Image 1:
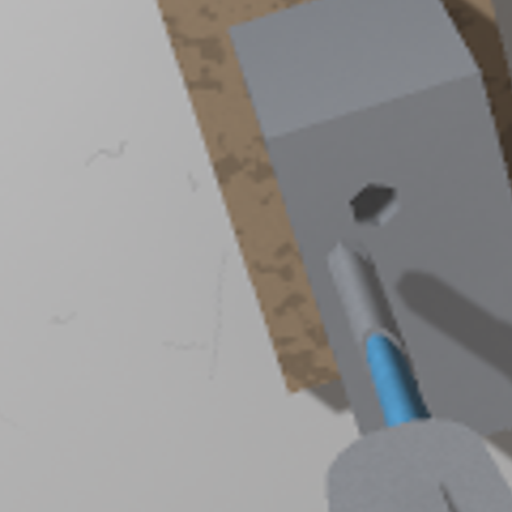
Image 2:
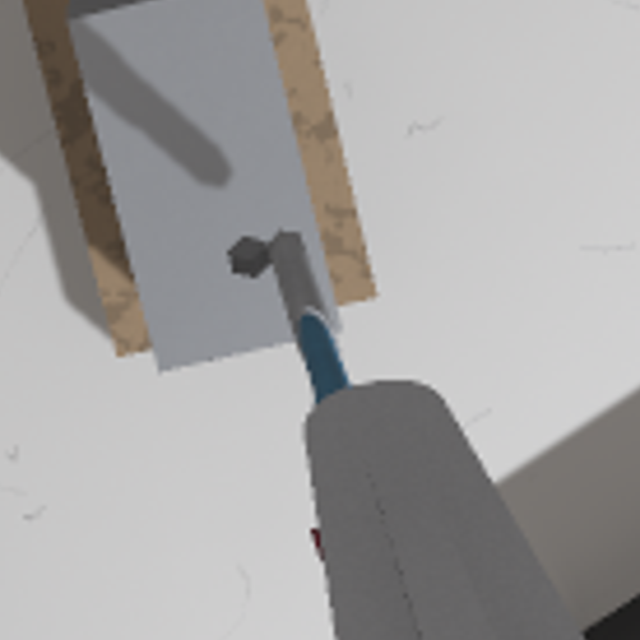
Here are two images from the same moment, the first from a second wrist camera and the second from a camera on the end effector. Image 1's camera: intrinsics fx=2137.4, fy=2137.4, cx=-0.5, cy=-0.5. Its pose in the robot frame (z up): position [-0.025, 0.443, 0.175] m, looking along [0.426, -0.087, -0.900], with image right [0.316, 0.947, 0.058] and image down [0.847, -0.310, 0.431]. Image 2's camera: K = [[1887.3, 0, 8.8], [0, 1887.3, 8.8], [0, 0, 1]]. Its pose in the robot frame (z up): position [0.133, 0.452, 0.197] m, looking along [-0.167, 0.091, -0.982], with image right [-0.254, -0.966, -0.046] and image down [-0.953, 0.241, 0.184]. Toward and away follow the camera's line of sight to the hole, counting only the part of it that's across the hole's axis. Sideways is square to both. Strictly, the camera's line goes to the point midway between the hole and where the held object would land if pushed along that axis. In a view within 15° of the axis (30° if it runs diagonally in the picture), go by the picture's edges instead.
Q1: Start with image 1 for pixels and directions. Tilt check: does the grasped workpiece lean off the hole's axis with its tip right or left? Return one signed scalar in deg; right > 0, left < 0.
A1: 0
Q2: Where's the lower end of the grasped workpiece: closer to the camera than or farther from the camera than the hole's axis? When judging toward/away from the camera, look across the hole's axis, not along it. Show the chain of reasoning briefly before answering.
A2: Image 1: tip at [349, 258], hole at [375, 205]
Image 2: tip at [285, 246], hole at [249, 257]
Let g be the gap along the axis, d the offset away from image 1's camera, and s the offset to the right in image 1
s ≈ -3.6 mm
In image 1 it looks 3.2 mm out along the axis: 0.55 g + 0.83 d + 0.01 s = 3.2
In image 2 it looks -0.2 mm out along the axis: 0.32 g - 0.95 d + 0.06 s = -0.2
Solving: g = 3.9 mm, d = 1.3 mm
Answer: farther
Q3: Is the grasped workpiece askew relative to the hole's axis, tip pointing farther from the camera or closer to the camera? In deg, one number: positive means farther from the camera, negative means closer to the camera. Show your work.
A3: If it were straight, the grasped workpiece would be seen about 35° from end-on
It's seen about 27° from end-on
Its rear end leans 35 - 27 = 8° closer to the camera, so its tip points farther from the camera
Answer: 8
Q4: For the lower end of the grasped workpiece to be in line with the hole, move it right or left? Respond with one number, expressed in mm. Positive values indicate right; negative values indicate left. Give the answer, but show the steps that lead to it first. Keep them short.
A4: Tip at [349, 258], hole at [375, 205]
Gap along the axis ≈ 4.0 mm
Pushed straight in, it lands at [339, 232]
Its miss has a component of 43.3 px left
Scale that way ≈ 12.11 px/mm
Offset = 43.3 / 12.11 = 3.6 mm
Answer: 3.6
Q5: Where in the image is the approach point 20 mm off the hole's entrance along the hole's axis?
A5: [433, 344]
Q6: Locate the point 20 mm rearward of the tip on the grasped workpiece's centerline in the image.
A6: [392, 376]
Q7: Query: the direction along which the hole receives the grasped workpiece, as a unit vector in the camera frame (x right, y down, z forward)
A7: [-0.06, -0.43, 0.90]
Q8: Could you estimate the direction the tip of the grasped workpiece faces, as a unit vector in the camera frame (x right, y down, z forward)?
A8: [0.00, -0.31, 0.95]
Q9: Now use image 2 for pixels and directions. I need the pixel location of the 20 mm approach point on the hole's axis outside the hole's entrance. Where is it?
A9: [268, 331]
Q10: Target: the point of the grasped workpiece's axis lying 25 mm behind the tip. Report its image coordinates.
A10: [329, 381]
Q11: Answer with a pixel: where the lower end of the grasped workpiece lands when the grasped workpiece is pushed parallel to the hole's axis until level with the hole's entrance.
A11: [281, 233]
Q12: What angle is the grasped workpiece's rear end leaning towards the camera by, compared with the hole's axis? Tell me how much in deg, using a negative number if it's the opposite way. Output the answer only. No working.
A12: -8
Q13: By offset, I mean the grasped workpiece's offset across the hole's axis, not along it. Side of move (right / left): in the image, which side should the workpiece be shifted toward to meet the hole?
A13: Left
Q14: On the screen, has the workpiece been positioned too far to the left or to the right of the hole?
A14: It has been positioned too far to the right.
